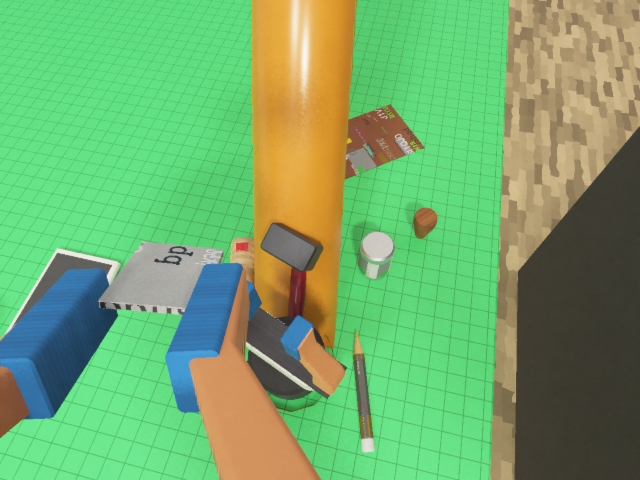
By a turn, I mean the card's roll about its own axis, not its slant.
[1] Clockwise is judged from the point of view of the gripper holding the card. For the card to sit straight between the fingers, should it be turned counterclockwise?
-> Yes
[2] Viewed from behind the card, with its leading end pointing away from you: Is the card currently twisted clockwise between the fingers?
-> Yes
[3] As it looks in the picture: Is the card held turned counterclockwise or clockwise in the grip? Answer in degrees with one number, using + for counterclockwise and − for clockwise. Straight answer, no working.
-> -9
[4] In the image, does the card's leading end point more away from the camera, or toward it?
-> Away
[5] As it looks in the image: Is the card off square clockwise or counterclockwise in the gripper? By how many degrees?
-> 9° clockwise
